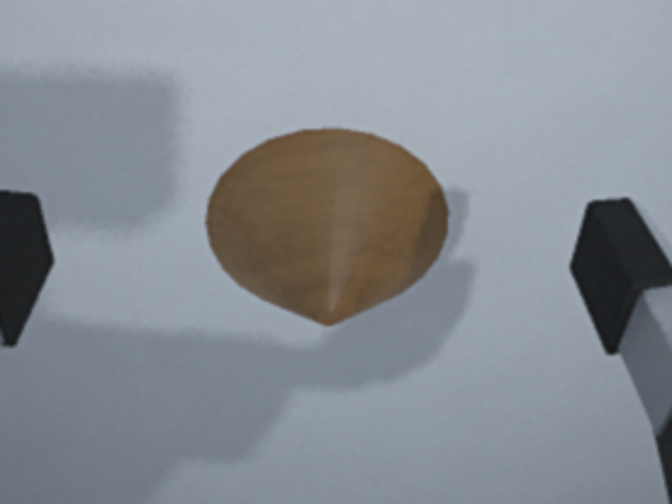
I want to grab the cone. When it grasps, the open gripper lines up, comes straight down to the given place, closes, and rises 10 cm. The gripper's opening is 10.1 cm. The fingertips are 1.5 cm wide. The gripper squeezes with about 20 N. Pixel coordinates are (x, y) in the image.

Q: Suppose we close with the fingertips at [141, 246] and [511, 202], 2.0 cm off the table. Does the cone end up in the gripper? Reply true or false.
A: false
